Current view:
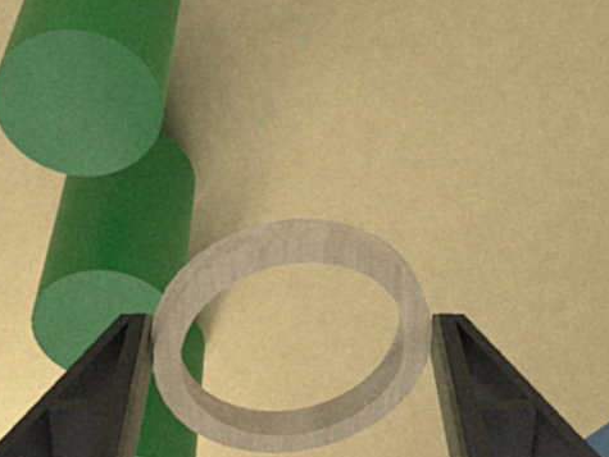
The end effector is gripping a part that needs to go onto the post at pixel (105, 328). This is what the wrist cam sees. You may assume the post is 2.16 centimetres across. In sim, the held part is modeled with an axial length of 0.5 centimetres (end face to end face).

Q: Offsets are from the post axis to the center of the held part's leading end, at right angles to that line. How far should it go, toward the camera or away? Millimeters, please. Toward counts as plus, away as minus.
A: -17.8 mm
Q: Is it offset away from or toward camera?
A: Toward
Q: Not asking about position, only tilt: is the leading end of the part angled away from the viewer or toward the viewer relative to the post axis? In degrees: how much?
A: 1.5 degrees away
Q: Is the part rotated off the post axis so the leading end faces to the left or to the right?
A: left
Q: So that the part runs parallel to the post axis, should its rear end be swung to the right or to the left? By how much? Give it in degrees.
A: 8.7 degrees left
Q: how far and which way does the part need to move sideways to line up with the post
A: 24.8 mm left
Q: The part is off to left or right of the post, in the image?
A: Right
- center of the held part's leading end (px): (289, 329)
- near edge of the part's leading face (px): (306, 217)
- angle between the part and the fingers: 13.6 degrees
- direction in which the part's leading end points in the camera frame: [-0.15, -0.61, 0.78]
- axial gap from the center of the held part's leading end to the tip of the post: 17.2 mm
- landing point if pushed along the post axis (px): (289, 247)
